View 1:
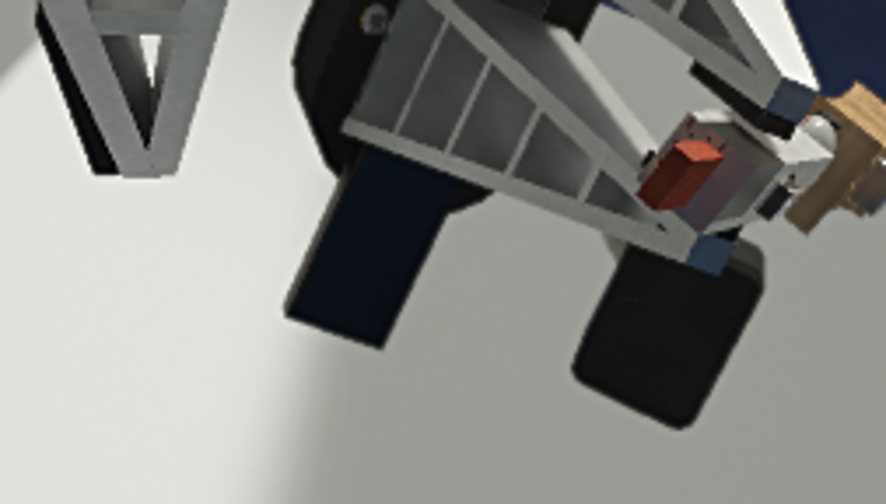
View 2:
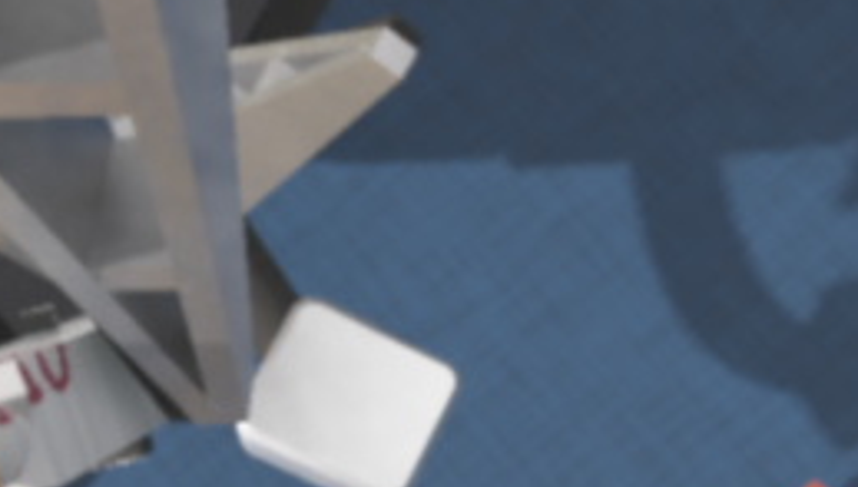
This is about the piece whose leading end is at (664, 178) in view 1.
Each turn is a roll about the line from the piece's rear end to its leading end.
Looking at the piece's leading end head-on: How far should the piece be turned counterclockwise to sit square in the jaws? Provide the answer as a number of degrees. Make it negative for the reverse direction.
11
